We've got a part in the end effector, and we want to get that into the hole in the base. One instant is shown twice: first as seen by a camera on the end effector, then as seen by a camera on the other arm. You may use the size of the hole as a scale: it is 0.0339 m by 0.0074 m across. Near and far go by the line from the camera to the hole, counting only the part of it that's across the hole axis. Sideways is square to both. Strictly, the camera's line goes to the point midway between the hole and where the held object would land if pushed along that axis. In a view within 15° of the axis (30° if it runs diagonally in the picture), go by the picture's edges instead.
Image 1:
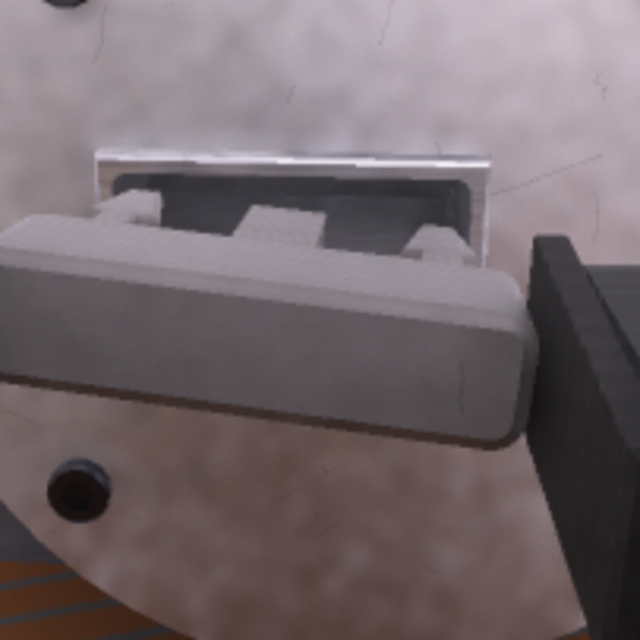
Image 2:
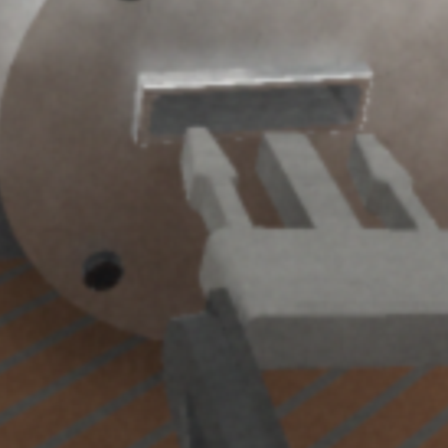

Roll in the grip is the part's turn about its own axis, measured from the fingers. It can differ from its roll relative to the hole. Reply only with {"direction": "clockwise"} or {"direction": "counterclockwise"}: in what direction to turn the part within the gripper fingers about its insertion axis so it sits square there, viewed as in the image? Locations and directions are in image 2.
{"direction": "counterclockwise"}
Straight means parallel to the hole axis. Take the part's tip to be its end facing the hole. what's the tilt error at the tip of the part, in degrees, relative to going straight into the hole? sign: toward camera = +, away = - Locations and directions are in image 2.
-5°
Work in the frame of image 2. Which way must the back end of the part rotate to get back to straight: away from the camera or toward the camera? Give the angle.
Away from the camera, 5°
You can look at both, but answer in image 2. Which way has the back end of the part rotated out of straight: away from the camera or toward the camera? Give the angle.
Toward the camera, 5°
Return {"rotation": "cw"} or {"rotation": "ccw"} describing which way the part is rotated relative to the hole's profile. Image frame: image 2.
{"rotation": "cw"}
